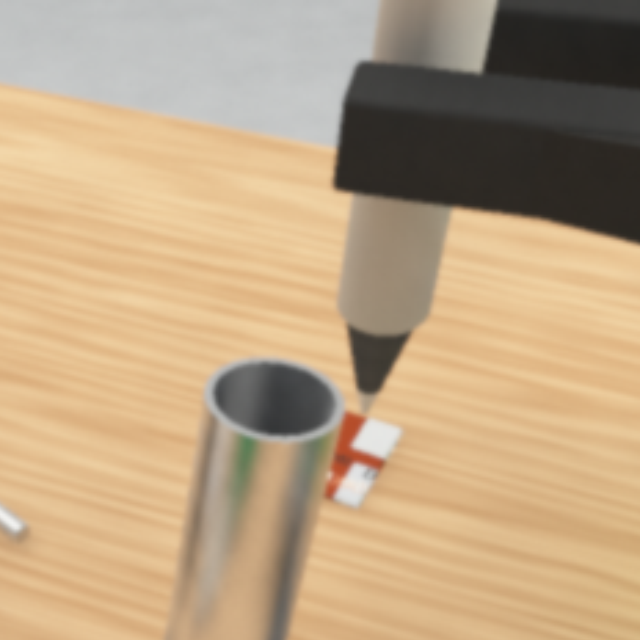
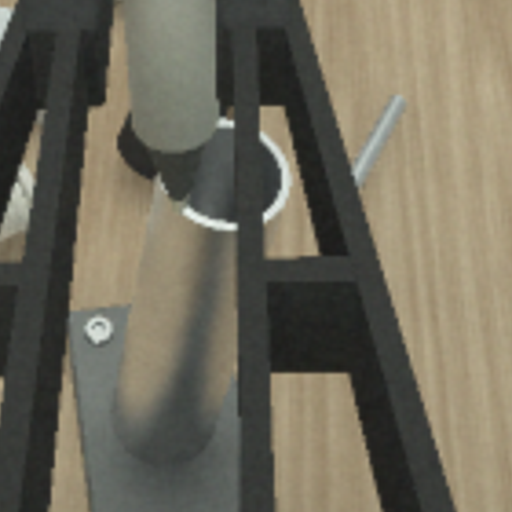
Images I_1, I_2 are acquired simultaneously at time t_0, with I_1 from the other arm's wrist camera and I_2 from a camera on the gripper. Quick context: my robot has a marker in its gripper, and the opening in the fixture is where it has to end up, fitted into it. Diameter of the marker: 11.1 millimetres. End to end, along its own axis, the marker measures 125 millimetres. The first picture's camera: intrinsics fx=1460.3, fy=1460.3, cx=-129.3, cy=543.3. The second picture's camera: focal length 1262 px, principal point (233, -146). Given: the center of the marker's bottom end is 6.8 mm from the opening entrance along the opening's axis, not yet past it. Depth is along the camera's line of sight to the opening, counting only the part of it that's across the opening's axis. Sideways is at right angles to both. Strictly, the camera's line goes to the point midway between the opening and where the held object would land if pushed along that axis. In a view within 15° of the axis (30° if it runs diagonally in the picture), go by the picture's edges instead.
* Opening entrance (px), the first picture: (274, 398)
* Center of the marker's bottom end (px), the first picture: (364, 410)
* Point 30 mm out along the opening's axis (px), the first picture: (312, 212)
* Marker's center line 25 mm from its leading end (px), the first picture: (390, 266)
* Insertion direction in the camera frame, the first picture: [0.03, 0.72, 0.69]
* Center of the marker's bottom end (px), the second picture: (179, 213)
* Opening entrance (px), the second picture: (225, 172)
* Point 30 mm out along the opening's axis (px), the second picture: (260, 33)
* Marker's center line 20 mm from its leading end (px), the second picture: (174, 112)
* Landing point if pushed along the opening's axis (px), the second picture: (173, 242)
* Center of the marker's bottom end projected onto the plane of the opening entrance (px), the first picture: (354, 450)
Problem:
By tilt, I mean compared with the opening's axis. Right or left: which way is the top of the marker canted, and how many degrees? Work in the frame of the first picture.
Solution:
Left, 3.4 degrees
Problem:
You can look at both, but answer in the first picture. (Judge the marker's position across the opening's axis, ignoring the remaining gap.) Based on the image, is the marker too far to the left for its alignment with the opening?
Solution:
No
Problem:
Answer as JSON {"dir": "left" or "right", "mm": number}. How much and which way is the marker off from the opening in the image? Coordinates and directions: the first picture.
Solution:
{"dir": "right", "mm": 12.0}
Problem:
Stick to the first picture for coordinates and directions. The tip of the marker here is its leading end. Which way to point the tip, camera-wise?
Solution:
Toward the camera.
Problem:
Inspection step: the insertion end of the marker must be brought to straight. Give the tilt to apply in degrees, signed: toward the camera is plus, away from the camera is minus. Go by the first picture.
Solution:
9.3°
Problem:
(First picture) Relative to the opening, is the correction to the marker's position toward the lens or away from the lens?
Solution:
Away from the lens
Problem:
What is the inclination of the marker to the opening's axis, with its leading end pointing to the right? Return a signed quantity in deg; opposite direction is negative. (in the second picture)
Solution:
9.8
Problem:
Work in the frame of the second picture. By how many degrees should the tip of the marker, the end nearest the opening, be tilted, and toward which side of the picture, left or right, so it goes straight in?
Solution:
9.8° to the left
